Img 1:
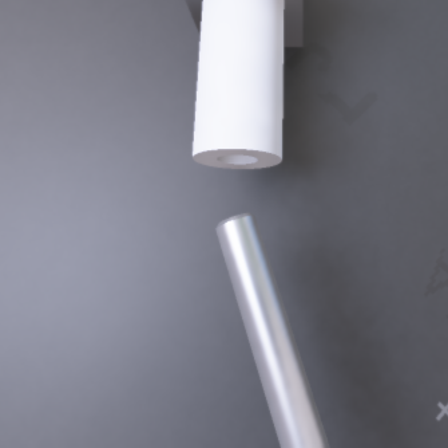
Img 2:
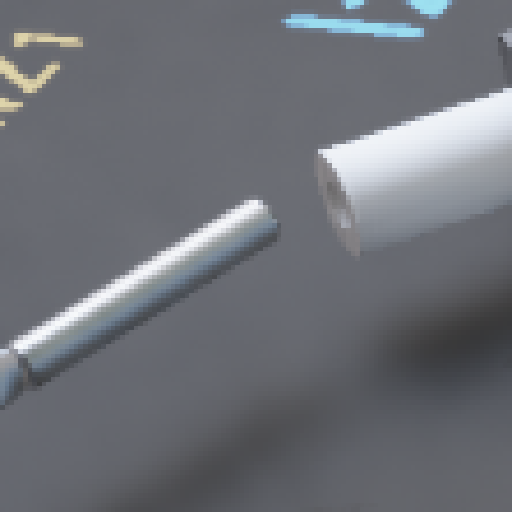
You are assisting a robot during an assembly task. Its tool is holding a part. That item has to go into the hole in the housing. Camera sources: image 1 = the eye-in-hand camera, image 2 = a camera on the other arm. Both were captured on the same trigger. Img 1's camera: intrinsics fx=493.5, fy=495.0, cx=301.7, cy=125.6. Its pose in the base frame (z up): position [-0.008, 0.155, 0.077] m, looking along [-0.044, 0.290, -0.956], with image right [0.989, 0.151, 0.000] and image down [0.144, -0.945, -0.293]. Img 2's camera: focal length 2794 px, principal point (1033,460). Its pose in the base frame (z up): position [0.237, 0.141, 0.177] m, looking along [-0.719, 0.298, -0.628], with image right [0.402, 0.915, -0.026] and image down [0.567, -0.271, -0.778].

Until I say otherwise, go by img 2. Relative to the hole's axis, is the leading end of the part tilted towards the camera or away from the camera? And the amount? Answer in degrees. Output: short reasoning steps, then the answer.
If it were straight, the part would be seen about 79° from end-on
It's seen about 63° from end-on
Its back end leans 79 - 63 = 16° towards the camera, so its leading end points away from the camera
Final answer: Away, 16°
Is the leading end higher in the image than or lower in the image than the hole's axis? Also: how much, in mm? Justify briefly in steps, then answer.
Leading end at (265,218), hole at (337,205)
Gap along the axis ≈ 7.7 mm
Pushed straight in, it lands at (335,195)
Its miss has a component of 10.0 px up in the image
Scale that way ≈ 9.73 px/mm
Offset = 10.0 / 9.73 = 1.0 mm
Final answer: Higher, 1.0 mm
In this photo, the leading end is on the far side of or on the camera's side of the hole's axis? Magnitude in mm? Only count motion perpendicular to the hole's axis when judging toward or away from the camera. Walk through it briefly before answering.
Img 2: leading end at (265,218), hole at (337,205)
Img 1: leading end at (234,218), hole at (237,159)
Let g be the gap along the axis, d the offset away from img 2's camera, and s the offset downward in img 2
s ≈ -1.0 mm
In img 2 it looks 7.3 mm out along the axis: 0.98 g + 0.22 d = 7.3
In img 1 it looks -0.1 mm across the axis (right is positive): -0.76 d + 0.65 s = -0.1
Solving: g = 7.6 mm, d = -0.7 mm
Final answer: Camera's side, 0.7 mm
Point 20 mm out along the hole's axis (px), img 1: (231,326)
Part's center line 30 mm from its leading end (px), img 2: (26,364)
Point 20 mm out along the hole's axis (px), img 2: (153,267)
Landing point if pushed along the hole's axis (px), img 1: (236,157)
